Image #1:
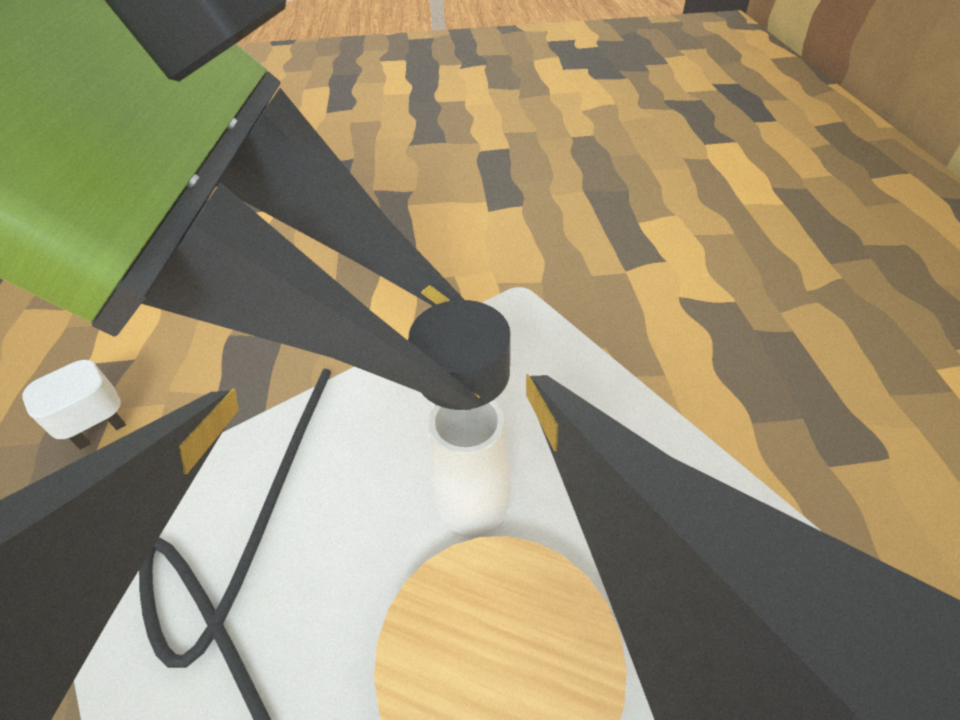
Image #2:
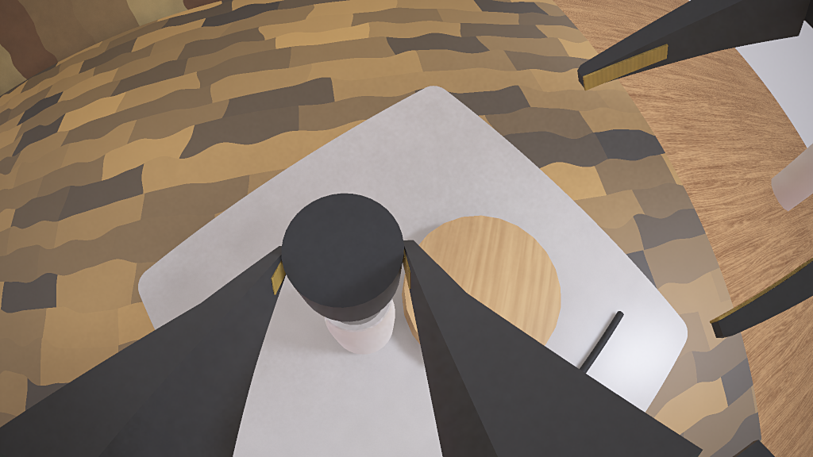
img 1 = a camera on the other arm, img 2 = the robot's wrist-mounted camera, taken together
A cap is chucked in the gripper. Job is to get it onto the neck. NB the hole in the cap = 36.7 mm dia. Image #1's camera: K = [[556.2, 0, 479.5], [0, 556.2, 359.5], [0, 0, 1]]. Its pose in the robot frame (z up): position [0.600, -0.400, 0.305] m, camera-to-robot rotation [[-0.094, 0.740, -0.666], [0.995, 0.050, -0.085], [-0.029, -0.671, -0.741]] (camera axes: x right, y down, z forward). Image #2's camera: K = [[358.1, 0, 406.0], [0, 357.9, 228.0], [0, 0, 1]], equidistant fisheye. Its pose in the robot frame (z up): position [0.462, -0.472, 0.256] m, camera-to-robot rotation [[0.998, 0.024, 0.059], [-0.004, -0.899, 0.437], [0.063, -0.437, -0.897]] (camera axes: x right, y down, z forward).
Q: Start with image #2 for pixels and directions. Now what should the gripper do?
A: It's lined up and straight, so guide it straight on.
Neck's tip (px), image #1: (466, 420)
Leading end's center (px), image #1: (462, 372)
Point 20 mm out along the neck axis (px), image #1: (464, 393)
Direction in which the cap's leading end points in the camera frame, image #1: [0.03, 0.67, 0.74]
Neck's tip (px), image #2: (354, 294)
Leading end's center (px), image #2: (347, 270)
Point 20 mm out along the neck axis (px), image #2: (350, 281)
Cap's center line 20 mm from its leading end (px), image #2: (342, 250)
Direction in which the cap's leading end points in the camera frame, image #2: [-0.06, 0.44, 0.90]
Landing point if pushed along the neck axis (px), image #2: (354, 294)
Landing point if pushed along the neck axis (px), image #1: (466, 420)
